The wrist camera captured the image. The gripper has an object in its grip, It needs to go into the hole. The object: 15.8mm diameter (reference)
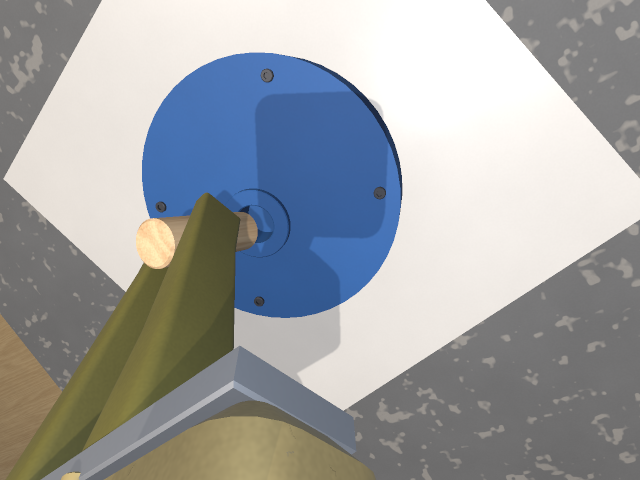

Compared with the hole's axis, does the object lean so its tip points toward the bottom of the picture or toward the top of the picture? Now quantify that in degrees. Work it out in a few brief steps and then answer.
Tip at (242, 230)
30 mm back along its center line: (192, 238)
If it were straight, that would be at (208, 259)
The difference has a component of 18.7 px toward the top of the picture
At about 2.7 px/mm, that's 18.7 / 2.7 = 6.9 mm
Its tail end leans asin(6.9 / 30) = 13° that way, so its tip points toward the bottom of the picture
Answer: 13 degrees down
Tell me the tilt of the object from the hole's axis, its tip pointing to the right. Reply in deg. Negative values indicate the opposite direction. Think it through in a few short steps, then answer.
Tip at (242, 230)
30 mm back along its center line: (192, 238)
If it were straight, that would be at (208, 259)
The difference has a component of 15.6 px to the left
At about 2.67 px/mm, that's 15.6 / 2.67 = 5.8 mm
Its tail end leans asin(5.8 / 30) = 11° that way, so its tip points to the right
Answer: +11
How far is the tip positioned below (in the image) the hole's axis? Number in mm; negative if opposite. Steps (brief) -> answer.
Tip at (242, 230), hole at (254, 224)
Gap along the axis ≈ 4.0 mm
Pushed straight in, it lands at (246, 227)
Its miss has a component of 3.4 px toward the bottom of the picture
Scale that way ≈ 2.27 px/mm
Offset = 3.4 / 2.27 = 1.5 mm
Answer: +1.5
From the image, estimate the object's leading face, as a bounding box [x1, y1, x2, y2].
[228, 213, 256, 247]
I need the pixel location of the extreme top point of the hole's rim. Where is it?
(253, 205)
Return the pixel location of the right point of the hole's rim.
(273, 226)
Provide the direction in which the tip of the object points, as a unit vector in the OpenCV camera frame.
[0.40, -0.10, 0.91]
